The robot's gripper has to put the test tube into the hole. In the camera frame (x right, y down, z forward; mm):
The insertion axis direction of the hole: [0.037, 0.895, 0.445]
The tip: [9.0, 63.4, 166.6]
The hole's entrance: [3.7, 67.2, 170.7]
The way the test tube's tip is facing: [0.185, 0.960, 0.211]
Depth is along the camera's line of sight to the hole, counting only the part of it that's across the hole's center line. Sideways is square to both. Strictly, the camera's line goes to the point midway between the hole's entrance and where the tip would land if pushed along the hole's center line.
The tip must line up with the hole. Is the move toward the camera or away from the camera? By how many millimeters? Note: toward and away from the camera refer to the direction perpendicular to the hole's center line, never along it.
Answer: 1.8 mm away
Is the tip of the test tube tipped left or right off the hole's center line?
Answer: Right
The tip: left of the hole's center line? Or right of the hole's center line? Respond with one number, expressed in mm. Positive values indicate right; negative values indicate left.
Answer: 5.5
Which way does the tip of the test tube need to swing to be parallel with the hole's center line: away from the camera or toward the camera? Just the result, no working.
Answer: Away
